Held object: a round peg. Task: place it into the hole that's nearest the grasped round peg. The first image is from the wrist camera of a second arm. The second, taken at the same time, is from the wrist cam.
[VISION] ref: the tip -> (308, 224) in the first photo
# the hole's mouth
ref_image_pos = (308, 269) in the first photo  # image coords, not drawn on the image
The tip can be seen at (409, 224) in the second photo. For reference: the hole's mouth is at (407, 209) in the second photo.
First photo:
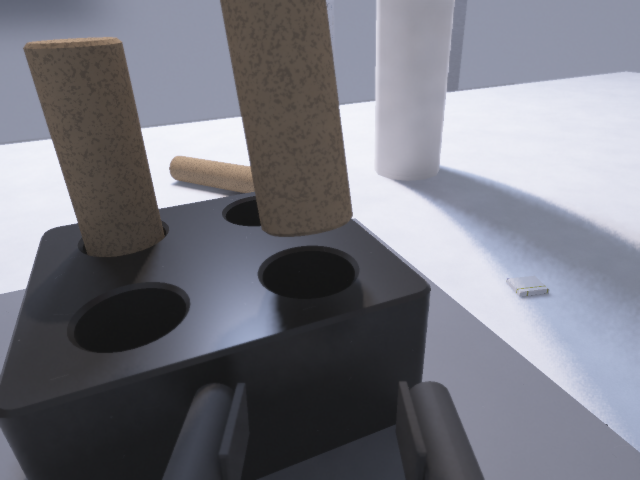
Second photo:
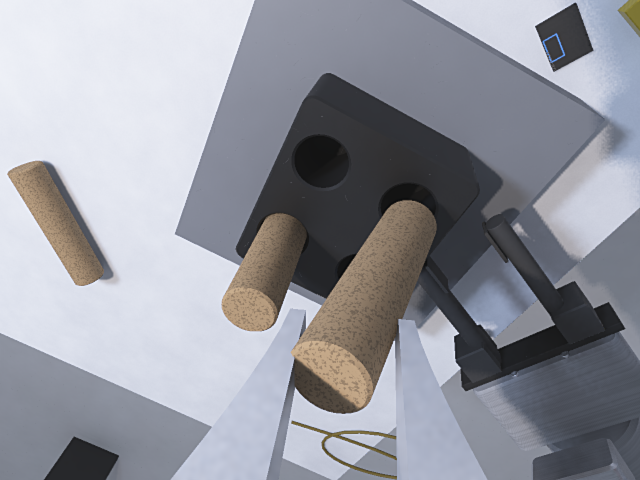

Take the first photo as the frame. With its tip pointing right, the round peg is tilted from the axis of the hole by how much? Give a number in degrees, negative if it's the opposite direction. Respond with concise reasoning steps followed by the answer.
Tip at (308, 224)
50 mm back along its center line: (282, 56)
If it were straight, that would be at (299, 53)
The difference has a component of 18.0 px left
At about 3.64 px/mm, that's 18.0 / 3.64 = 4.9 mm
Its back end leans asin(4.9 / 50) = 6° that way, so its tip points right
=> +6
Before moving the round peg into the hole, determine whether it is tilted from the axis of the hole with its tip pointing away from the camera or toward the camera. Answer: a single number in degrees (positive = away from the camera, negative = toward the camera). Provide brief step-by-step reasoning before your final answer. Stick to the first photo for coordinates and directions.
If it were straight, the round peg would be seen about 64° from end-on
It's seen about 77° from end-on
Its back end leans 77 - 64 = 13° away from the camera, so its tip points toward the camera
=> -13
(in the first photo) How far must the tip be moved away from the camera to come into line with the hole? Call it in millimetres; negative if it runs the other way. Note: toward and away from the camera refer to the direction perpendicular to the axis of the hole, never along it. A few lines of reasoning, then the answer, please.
The first photo: tip at (308, 224), hole at (308, 269)
The second photo: tip at (409, 224), hole at (407, 209)
Let g be the gap along the axis, d the offset away from the first photo's camera, and s the offset to the right in the first photo
s ≈ 0.6 mm
In the first photo it looks 14.1 mm out along the axis: 0.86 g + 0.52 d = 14.1
In the second photo it looks 8.2 mm out along the axis: 0.48 g - 0.69 d - 0.54 s = 8.2
Solving: g = 16.8 mm, d = -0.7 mm
=> +0.7
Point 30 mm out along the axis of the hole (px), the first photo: (304, 184)
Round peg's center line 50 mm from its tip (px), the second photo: (385, 269)
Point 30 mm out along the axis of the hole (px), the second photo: (407, 237)
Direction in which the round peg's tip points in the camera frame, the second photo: [0.38, -0.43, 0.82]
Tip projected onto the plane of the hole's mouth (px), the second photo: (409, 209)
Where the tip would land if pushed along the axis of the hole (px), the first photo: (310, 270)
